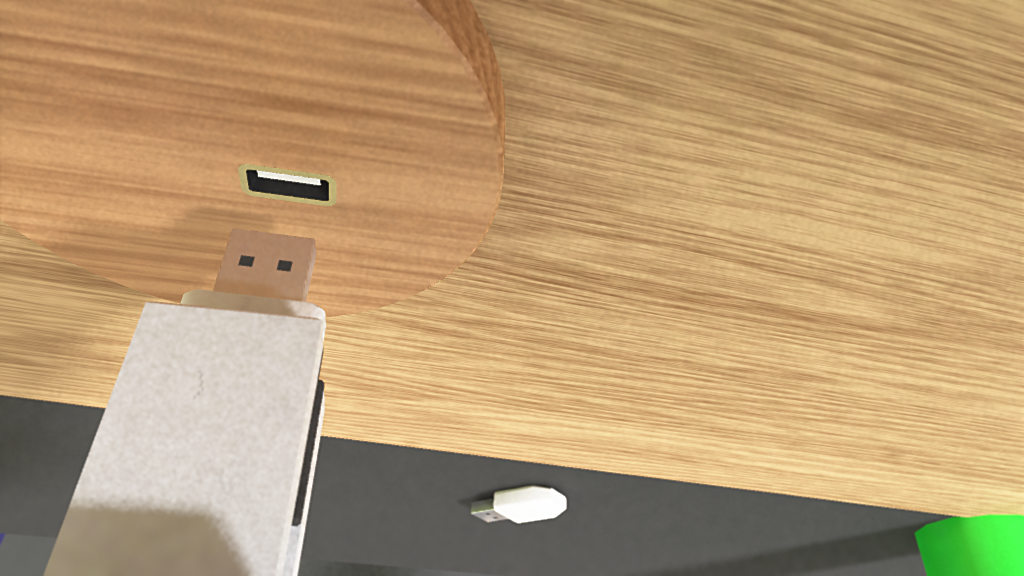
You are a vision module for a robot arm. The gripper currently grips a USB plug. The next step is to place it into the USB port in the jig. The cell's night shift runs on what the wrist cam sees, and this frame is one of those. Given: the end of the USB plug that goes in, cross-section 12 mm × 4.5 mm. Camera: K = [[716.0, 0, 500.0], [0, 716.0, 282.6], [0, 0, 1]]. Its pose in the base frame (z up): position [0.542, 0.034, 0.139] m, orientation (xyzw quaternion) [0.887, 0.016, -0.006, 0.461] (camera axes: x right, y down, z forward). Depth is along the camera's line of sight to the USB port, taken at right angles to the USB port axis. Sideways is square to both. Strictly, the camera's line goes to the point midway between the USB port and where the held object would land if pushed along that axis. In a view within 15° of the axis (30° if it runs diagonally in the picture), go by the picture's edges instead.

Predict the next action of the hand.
It's lined up and straight, so guide it straight in.
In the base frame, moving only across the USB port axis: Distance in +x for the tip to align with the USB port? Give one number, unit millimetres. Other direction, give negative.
-0.1
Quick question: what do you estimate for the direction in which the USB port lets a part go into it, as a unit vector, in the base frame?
[0.00, 0.00, -1.00]
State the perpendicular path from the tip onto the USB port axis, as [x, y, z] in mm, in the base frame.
[-0.1, 0.3, 0.0]
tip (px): (275, 241)
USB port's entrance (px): (288, 185)
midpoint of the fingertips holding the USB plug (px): (246, 357)
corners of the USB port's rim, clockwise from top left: (245, 168), (328, 180), (329, 201), (249, 190)
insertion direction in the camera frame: [0.03, -0.82, 0.57]
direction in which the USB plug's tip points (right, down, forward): [0.03, -0.82, 0.57]
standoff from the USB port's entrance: 11.0 mm
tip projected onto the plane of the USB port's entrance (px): (289, 186)
